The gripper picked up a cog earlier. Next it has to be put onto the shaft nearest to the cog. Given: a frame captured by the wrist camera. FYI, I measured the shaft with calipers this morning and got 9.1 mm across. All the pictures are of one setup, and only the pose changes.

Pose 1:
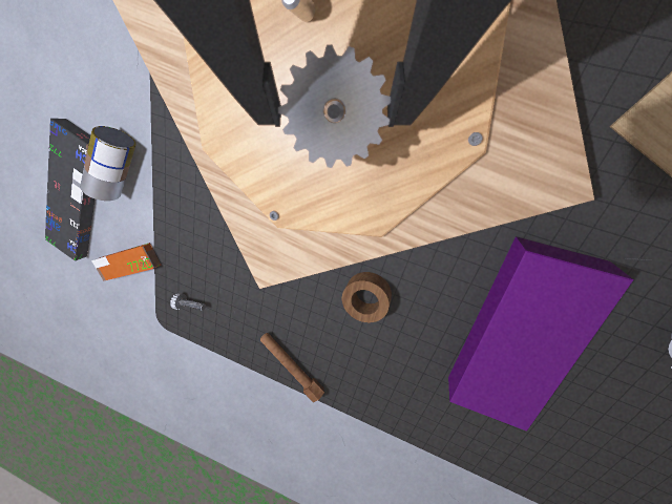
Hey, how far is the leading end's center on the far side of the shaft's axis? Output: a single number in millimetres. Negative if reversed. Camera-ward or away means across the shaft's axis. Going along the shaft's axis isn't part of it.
-2.7
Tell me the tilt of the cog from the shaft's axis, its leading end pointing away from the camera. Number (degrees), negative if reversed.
17

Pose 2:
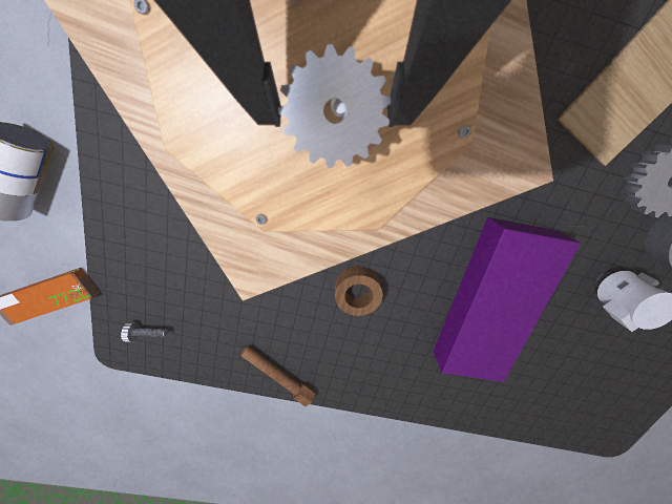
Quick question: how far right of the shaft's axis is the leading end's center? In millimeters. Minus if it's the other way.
-2.8
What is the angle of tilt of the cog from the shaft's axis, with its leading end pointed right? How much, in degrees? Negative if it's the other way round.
-2
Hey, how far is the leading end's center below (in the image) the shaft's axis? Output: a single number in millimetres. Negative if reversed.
2.2
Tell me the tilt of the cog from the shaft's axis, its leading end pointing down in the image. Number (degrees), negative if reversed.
-2

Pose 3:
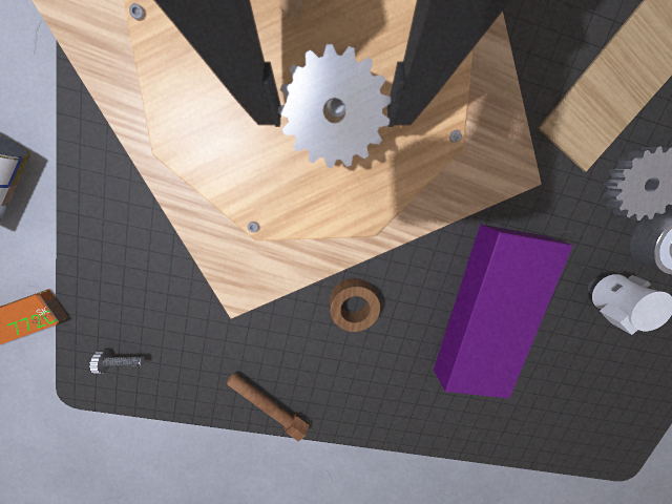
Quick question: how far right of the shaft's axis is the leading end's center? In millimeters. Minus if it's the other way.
-1.3
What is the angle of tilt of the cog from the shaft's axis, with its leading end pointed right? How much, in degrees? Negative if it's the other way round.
4
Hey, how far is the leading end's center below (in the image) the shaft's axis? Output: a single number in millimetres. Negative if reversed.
2.8
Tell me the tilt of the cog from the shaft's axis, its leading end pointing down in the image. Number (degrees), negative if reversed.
-7

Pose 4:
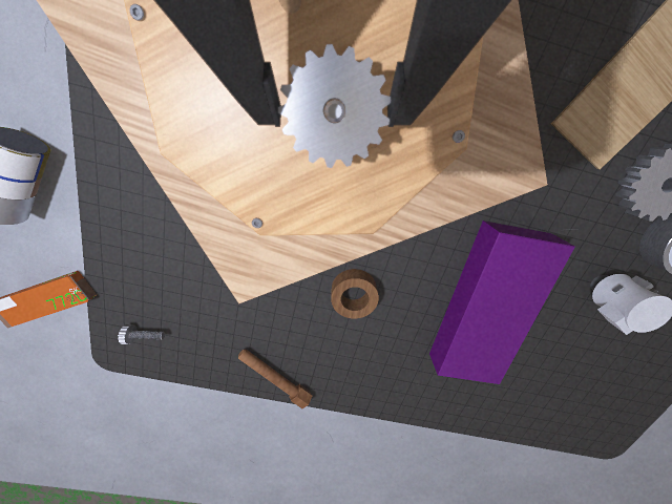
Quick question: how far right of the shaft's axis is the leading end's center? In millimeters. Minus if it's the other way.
0.0
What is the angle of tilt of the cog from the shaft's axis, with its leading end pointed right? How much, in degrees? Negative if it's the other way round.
0
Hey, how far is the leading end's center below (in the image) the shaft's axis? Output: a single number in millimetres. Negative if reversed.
0.0
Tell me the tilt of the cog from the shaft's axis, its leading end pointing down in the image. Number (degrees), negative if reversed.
0

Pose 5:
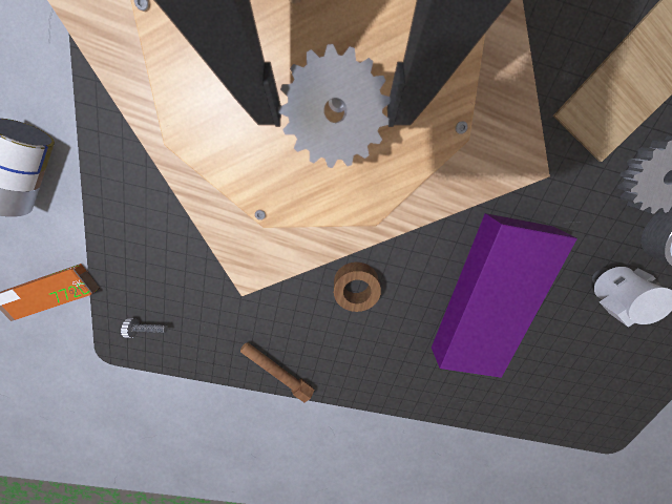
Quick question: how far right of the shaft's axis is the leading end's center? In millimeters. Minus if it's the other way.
-2.2
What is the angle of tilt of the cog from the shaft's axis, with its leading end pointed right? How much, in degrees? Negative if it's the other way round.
-5
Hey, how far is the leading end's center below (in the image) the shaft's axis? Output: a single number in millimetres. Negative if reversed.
4.3
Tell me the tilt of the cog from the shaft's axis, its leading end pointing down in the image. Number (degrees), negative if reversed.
0

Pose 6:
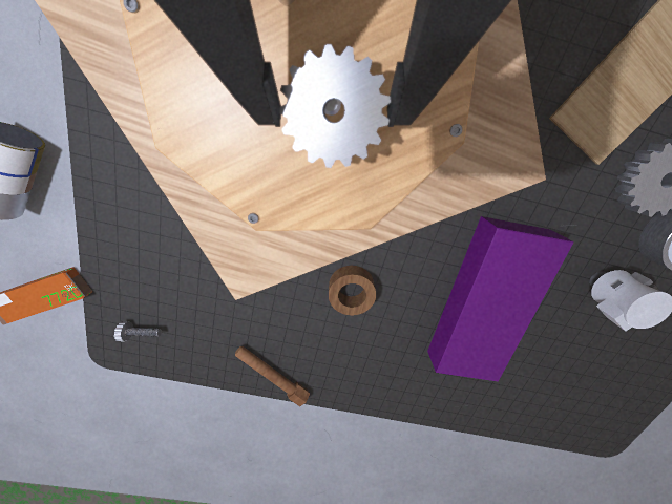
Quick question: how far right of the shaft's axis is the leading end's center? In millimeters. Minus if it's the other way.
2.2
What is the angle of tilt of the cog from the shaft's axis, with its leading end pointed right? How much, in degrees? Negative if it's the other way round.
5
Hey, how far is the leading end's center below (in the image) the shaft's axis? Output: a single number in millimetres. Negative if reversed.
3.0
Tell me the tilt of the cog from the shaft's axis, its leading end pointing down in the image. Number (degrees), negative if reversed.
0

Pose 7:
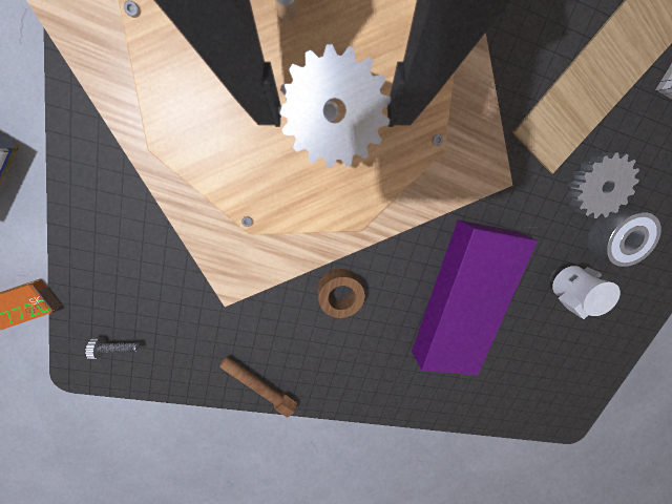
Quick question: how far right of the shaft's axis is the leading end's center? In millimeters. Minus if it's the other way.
1.1
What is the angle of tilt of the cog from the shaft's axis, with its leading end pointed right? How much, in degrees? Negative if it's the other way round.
7
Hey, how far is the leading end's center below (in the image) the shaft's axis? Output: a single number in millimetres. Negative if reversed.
0.9
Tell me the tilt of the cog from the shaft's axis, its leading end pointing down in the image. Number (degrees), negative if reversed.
-3
